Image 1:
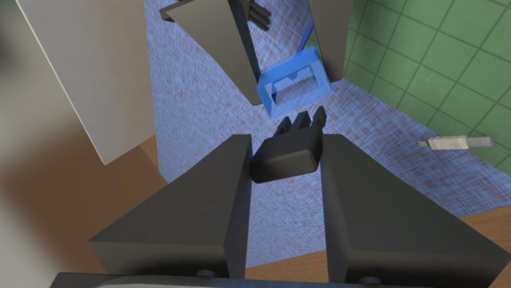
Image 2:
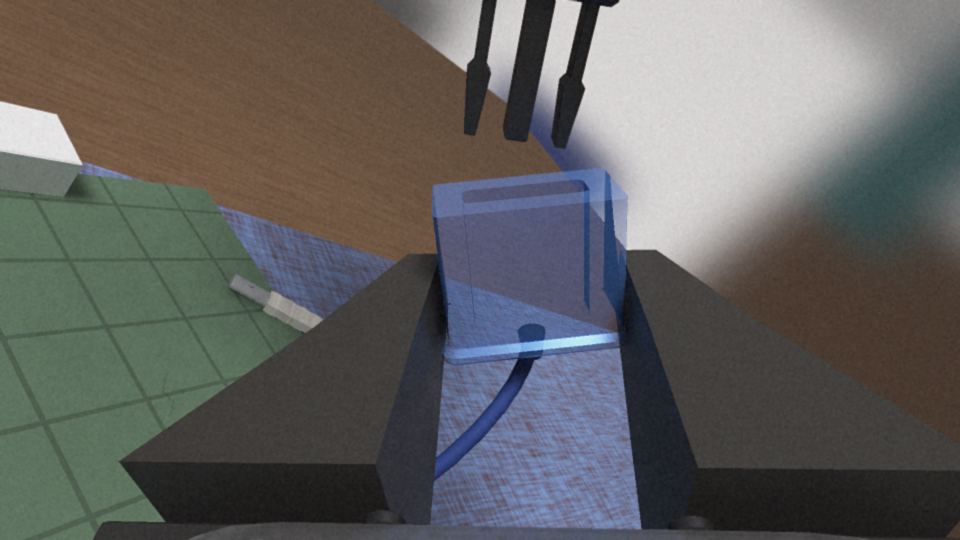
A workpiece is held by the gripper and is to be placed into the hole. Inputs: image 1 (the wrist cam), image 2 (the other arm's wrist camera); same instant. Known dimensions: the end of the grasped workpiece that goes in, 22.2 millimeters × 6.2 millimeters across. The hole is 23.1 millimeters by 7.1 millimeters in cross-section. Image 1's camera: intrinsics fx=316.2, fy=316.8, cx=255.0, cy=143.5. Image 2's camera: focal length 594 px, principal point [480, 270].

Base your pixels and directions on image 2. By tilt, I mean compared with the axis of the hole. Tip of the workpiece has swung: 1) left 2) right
1
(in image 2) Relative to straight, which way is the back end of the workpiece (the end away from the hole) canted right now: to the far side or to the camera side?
Camera side
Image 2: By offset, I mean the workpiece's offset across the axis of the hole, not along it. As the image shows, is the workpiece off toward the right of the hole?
No
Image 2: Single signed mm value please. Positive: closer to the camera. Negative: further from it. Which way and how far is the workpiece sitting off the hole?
-11.7
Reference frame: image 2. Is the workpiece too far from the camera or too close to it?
Too far from the camera, by 11.7 mm.
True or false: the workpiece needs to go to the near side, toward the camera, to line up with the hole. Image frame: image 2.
True
